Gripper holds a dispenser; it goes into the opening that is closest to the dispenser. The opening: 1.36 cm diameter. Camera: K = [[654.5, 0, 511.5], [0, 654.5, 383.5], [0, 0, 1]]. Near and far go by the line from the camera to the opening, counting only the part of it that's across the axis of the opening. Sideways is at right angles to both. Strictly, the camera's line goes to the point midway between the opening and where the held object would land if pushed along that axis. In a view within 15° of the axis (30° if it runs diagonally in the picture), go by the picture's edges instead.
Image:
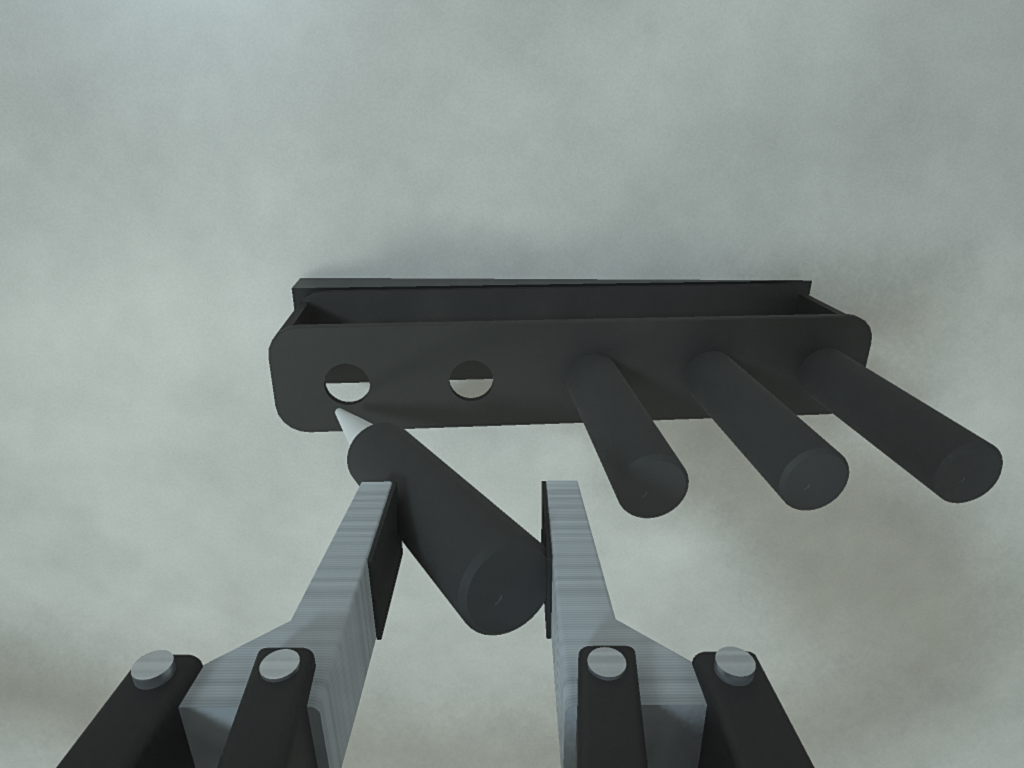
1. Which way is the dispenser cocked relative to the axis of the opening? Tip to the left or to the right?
Left
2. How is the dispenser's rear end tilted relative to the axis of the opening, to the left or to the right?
Right
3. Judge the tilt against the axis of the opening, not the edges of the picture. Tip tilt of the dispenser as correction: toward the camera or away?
As correction, the tip should be tilted 16° toward the camera.
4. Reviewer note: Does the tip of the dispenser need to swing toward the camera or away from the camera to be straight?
The tip needs to swing 16° toward the camera.
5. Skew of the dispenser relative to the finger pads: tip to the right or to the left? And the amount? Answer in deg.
28° left
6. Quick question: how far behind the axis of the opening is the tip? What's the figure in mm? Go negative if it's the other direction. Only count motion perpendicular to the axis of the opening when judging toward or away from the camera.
4.2
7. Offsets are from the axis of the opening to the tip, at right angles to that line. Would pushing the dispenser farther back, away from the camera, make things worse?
Yes
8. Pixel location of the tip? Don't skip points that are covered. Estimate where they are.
(339,411)
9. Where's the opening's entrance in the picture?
(347,384)
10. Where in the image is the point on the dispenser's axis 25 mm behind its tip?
(362,436)
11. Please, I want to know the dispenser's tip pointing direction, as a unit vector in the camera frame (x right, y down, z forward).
[-0.47, -0.22, 0.85]
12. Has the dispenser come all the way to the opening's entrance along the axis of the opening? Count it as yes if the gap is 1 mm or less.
No
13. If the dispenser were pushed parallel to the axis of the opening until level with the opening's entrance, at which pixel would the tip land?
(344,396)
